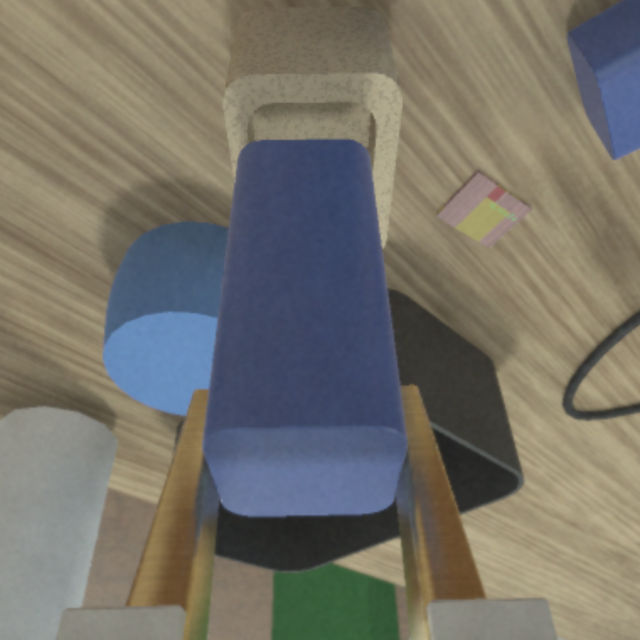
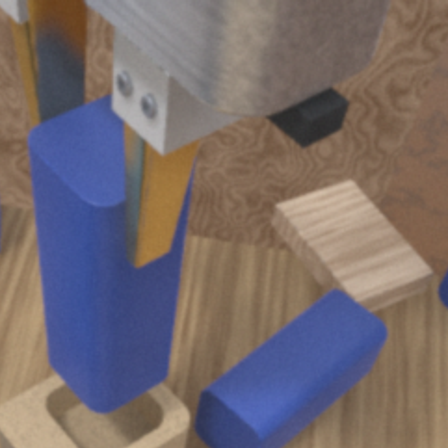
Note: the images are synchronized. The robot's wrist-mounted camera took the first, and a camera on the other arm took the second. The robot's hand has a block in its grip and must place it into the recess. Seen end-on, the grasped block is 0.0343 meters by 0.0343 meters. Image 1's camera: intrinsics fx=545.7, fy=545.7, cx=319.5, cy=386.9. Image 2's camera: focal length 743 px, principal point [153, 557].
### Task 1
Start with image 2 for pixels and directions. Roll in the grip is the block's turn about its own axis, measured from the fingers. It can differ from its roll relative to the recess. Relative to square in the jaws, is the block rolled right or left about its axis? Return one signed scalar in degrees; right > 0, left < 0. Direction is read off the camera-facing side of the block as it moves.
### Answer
0.0
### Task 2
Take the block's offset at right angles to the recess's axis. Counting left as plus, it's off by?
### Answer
-1.1 mm
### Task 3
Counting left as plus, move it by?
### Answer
1.1 mm
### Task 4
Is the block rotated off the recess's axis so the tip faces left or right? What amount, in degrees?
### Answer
0.0 degrees
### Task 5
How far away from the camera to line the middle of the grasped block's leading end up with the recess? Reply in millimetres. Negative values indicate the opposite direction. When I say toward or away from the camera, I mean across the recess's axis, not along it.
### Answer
-3.5
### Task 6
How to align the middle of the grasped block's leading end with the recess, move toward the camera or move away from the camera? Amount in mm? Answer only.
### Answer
toward, 3.5 mm
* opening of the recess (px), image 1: [312, 164]
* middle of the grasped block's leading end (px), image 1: [305, 198]
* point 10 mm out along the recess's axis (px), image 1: [312, 184]
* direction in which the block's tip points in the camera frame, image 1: [-0.02, -0.81, 0.59]
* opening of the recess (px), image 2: [104, 409]
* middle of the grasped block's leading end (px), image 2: [108, 365]
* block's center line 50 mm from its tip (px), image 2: [110, 253]
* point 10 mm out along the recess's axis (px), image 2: [105, 392]
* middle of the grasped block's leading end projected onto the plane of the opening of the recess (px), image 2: [107, 401]
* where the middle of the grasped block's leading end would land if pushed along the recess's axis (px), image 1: [305, 155]
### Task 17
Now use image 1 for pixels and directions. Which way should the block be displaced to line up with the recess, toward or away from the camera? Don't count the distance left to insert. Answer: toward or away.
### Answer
away
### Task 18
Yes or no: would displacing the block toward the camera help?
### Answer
No
